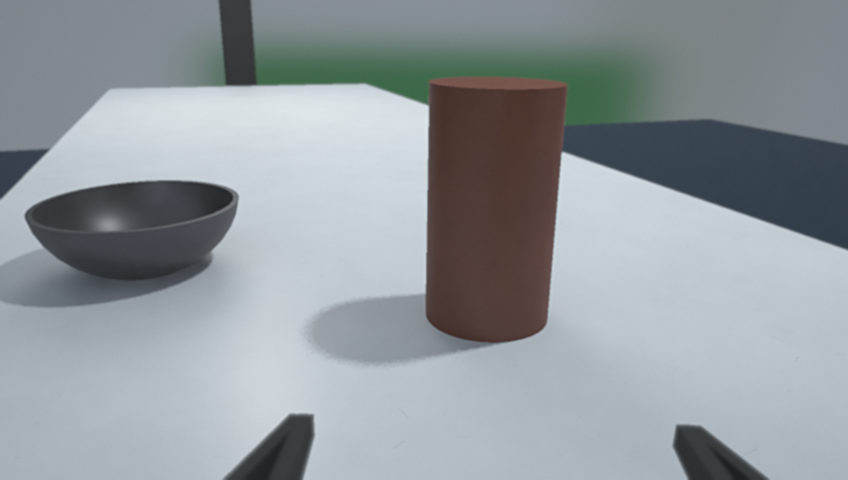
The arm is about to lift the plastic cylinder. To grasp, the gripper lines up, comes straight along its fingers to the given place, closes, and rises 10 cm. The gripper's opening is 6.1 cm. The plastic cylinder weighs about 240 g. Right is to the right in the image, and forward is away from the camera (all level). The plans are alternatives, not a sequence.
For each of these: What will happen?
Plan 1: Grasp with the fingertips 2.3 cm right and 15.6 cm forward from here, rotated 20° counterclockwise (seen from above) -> A finger catches its edge, and pushes it aside.
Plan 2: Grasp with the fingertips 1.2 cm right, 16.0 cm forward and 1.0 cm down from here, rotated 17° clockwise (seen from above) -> It slips out as the fingers close.
